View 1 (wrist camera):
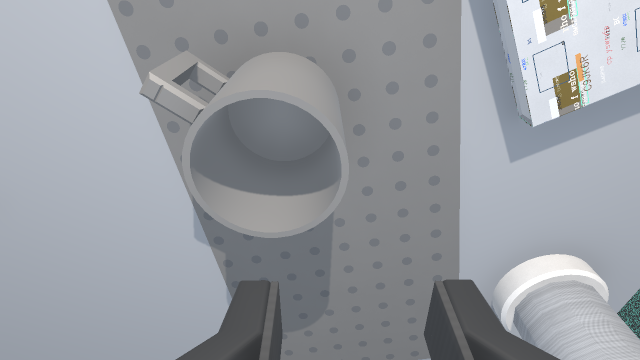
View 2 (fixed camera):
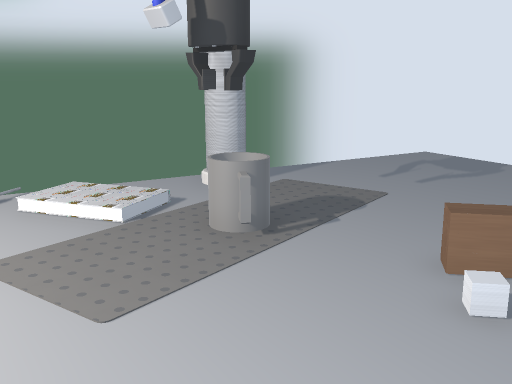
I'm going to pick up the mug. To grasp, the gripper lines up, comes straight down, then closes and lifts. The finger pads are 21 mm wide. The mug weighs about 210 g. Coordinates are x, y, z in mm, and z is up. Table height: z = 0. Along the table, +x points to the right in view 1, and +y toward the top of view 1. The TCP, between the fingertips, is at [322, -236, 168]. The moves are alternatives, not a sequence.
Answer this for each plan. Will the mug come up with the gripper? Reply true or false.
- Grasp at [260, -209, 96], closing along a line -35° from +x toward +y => false
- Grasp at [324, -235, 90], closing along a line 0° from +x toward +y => false
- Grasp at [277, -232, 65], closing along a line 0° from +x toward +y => false
